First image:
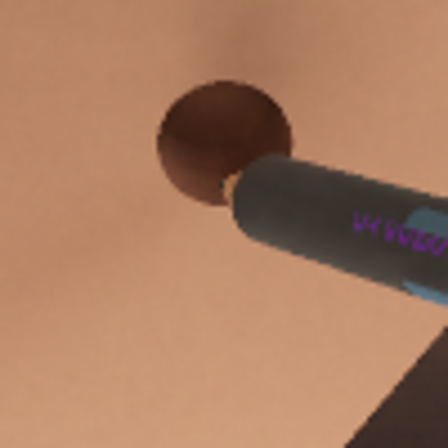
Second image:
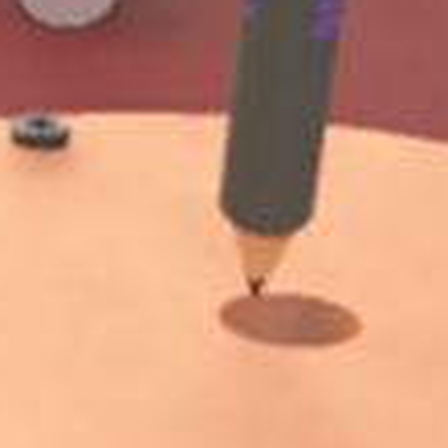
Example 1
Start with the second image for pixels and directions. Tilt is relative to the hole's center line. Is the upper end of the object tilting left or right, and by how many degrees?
Right, 1.8 degrees
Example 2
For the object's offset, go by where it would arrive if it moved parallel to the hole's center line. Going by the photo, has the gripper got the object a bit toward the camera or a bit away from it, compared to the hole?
A bit away from the camera, 2 mm.
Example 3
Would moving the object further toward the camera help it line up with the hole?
Yes
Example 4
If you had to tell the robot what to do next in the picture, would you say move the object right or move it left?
I'd say move it right.
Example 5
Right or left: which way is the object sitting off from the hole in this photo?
left
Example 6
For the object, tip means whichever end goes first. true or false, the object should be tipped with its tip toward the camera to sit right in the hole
true
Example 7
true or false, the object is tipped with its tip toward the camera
false
